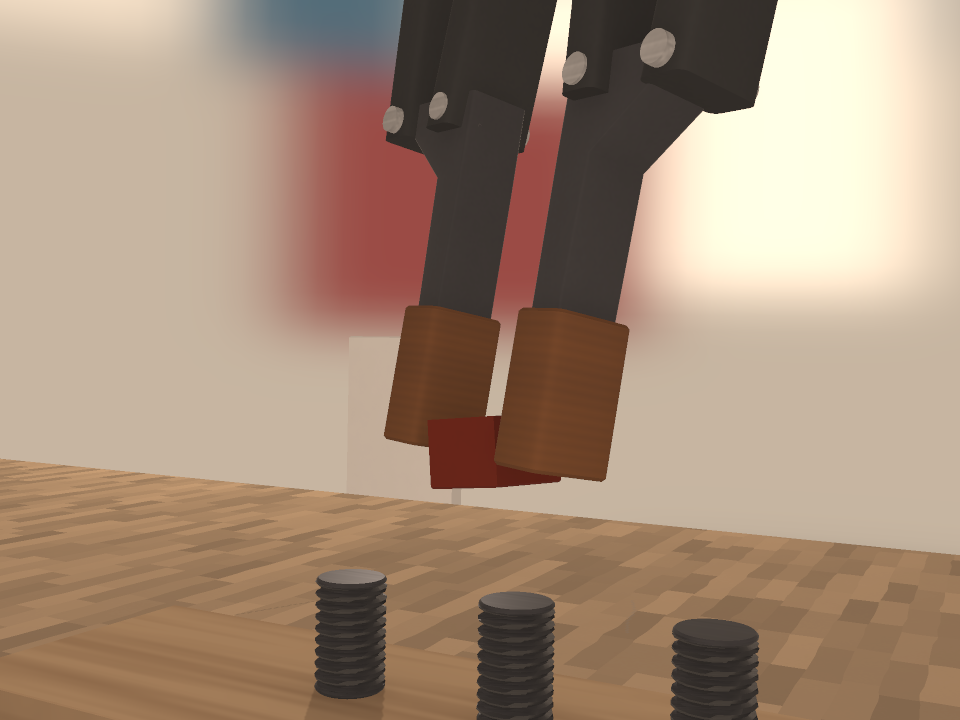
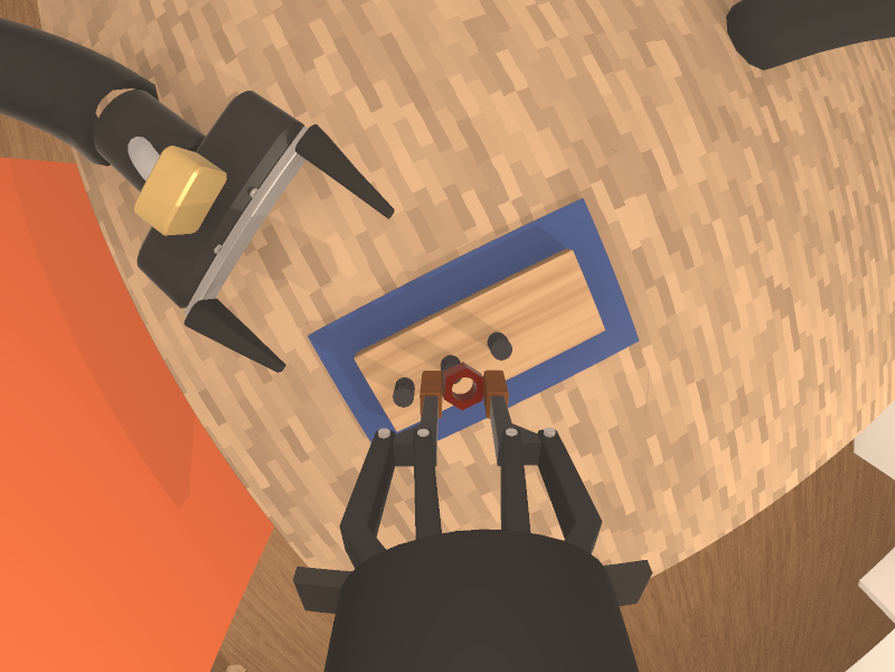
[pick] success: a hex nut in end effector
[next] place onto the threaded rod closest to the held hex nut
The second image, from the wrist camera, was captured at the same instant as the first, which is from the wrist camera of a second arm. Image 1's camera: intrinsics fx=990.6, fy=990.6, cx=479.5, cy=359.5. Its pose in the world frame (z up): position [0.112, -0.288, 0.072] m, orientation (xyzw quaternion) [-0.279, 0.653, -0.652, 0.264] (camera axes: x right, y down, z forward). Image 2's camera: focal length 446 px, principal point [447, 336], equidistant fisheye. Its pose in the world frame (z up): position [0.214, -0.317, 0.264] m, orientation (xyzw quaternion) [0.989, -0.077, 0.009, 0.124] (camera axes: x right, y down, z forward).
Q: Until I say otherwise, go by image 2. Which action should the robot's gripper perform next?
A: Swing the hex nut's tail end 6° left, pivoting on its leading end. Shift the hex nut 3.9 mm left and 1.2 mm away from the camera. Then slide it straight on.
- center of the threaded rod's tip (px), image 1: [516, 600]
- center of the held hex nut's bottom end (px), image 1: [495, 483]
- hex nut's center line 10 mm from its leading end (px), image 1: [491, 418]
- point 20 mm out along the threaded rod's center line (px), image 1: [519, 468]
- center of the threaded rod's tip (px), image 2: [452, 374]
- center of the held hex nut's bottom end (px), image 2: [460, 382]
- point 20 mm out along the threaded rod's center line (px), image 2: [453, 387]
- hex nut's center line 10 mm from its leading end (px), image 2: [464, 389]
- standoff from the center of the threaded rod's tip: 17.3 mm
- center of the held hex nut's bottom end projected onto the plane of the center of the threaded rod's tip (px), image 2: [458, 371]
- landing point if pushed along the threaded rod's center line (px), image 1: [492, 596]
